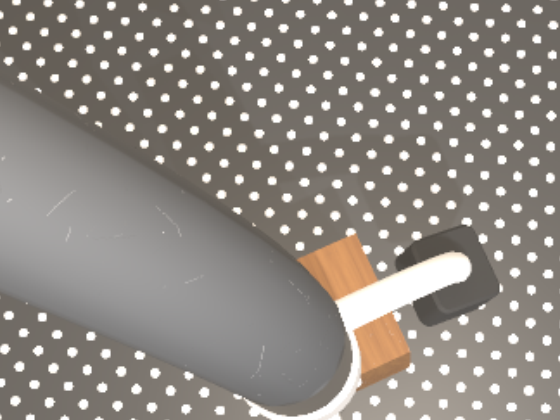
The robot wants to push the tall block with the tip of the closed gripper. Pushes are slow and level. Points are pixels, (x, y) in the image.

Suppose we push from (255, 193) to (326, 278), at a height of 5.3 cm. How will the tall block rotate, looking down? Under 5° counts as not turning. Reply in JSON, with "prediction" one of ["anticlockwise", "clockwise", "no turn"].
{"prediction": "no turn"}
